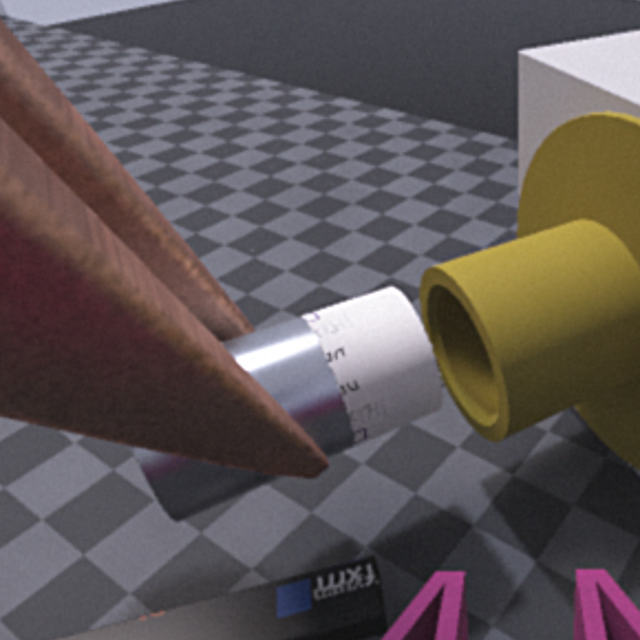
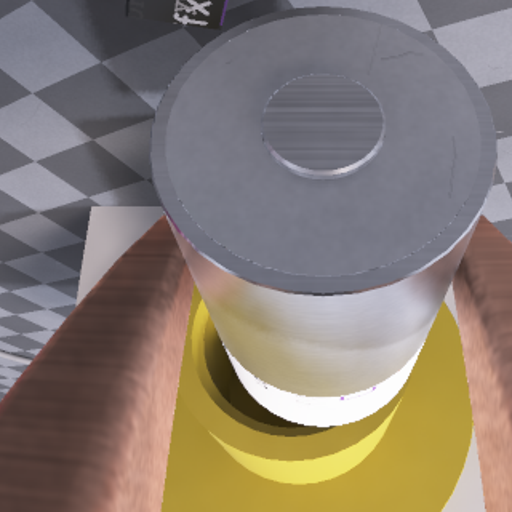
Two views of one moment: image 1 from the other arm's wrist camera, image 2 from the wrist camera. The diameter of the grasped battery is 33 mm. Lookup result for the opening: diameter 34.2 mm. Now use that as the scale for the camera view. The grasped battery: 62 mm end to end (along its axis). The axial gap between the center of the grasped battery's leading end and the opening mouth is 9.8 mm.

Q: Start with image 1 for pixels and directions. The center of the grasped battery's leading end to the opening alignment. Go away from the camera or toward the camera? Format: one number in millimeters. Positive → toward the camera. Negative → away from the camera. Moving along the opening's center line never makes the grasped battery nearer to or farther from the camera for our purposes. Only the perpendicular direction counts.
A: 2.8
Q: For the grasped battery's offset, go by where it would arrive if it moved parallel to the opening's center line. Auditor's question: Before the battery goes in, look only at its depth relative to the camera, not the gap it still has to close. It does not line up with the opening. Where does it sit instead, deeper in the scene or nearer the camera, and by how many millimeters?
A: Deeper in the scene, 2.8 mm
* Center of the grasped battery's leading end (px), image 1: (413, 349)
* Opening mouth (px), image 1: (460, 356)
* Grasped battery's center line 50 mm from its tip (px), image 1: (202, 429)
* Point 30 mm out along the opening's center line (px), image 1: (346, 401)
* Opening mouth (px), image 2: (291, 336)
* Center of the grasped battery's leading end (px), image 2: (323, 333)
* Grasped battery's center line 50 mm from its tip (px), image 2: (323, 187)
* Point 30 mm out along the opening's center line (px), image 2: (282, 275)
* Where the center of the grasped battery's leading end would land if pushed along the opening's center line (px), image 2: (323, 349)
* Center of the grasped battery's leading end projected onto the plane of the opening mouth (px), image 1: (448, 336)
